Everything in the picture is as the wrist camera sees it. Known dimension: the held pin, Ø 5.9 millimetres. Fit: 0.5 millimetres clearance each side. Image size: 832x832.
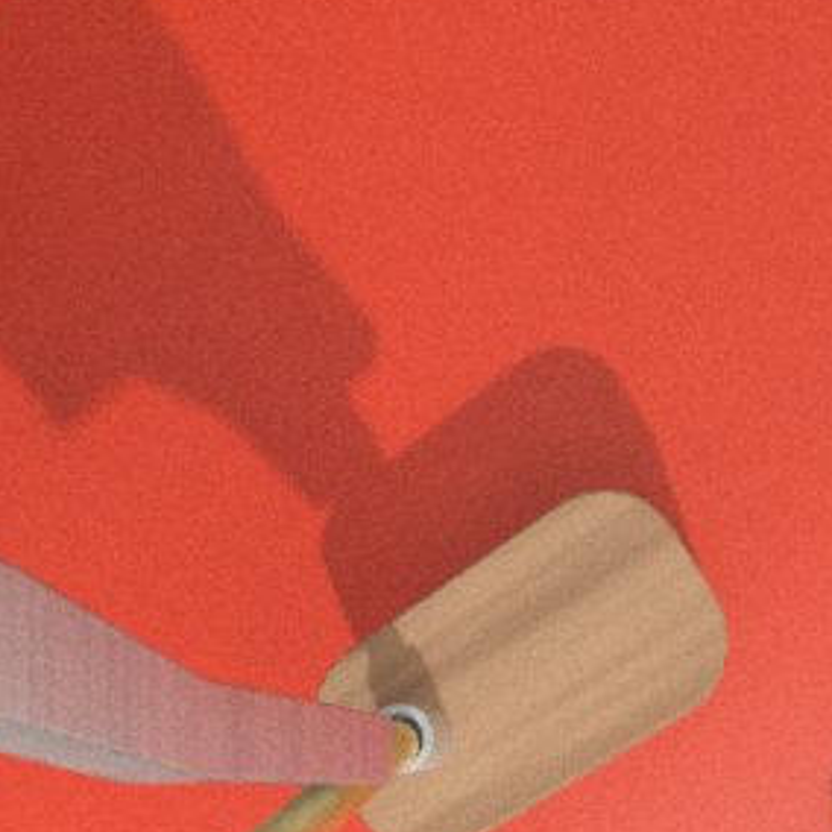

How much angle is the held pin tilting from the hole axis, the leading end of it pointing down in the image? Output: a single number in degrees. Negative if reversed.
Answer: -12

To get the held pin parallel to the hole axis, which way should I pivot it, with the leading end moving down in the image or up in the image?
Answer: Down

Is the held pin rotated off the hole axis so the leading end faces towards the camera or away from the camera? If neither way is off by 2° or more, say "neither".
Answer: neither

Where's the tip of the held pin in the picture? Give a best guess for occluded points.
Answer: (398, 741)

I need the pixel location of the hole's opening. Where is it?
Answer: (399, 738)

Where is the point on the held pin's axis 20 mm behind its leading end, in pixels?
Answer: (352, 781)

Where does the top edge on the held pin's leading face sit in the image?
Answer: (396, 724)

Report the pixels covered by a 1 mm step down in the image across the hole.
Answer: 7.2

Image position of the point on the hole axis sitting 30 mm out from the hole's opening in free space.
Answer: (325, 744)

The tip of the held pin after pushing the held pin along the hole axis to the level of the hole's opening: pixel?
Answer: (402, 741)

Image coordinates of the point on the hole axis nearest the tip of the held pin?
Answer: (395, 739)
